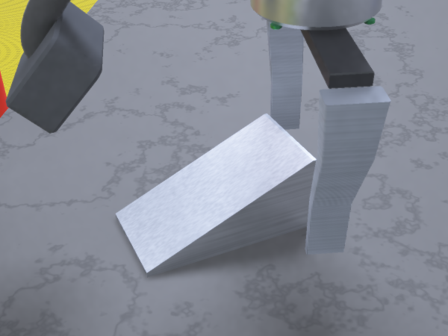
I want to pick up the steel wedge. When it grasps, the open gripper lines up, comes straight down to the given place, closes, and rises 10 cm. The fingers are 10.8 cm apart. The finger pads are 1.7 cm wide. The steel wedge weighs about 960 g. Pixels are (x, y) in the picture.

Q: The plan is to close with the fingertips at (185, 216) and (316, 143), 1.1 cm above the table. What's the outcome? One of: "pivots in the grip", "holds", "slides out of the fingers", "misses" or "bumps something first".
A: bumps something first
